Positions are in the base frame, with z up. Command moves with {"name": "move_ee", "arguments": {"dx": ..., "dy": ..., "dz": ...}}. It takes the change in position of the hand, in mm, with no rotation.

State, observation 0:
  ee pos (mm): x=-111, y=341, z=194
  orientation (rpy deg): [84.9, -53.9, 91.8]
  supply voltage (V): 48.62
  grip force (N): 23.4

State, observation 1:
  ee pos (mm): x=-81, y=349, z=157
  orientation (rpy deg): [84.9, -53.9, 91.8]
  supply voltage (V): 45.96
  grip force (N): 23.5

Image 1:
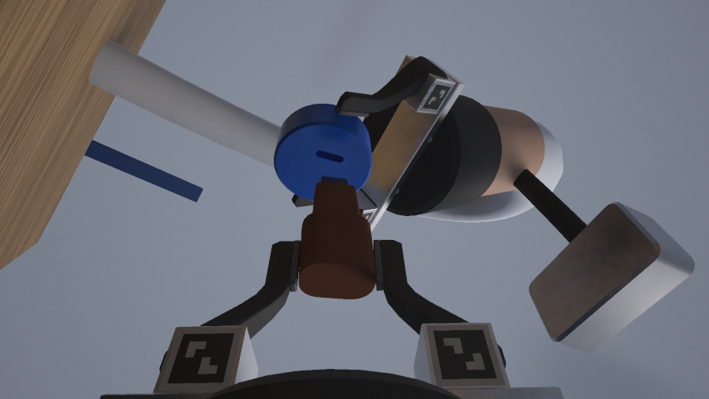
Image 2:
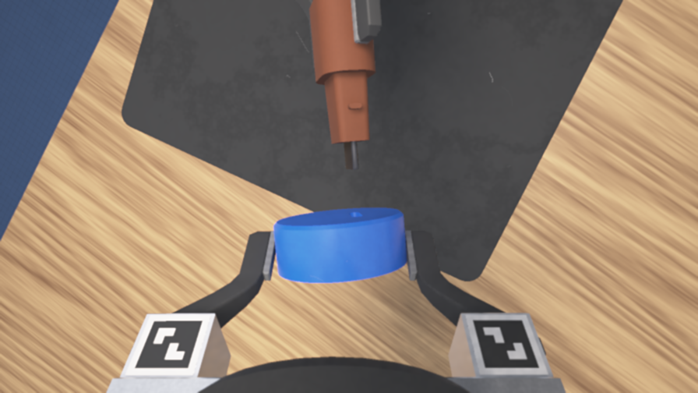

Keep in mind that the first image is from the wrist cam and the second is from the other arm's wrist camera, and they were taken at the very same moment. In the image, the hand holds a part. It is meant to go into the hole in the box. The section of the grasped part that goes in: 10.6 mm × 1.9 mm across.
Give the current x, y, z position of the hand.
x=-81, y=349, z=157
